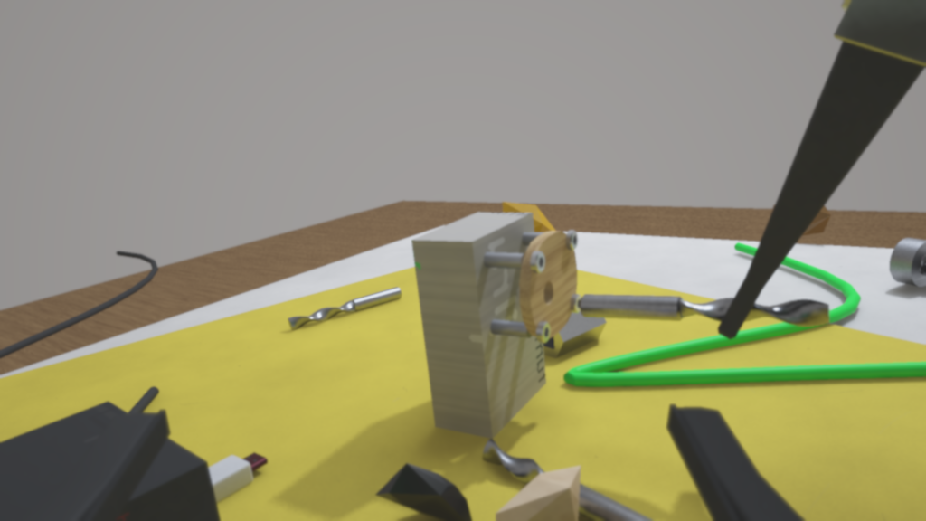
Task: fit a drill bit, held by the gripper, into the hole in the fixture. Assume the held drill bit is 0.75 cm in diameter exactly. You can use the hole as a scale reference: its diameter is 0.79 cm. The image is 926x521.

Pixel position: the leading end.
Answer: [583, 305]
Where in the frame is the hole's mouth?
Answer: [548, 293]
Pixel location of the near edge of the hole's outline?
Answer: [543, 292]
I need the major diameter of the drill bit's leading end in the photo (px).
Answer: 18 px
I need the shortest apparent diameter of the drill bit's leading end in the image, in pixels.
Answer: 7 px
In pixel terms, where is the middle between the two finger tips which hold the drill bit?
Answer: [729, 326]
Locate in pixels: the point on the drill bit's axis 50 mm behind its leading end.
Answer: [751, 310]
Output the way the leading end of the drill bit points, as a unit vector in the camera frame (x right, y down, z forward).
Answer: [-0.85, 0.01, 0.53]
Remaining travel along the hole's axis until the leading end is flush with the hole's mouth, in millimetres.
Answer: 11.9 mm
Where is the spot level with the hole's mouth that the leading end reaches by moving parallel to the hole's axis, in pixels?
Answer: [549, 302]
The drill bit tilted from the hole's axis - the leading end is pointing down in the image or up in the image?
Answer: down
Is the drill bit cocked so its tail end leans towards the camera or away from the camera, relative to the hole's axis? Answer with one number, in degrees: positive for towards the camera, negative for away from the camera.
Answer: 1
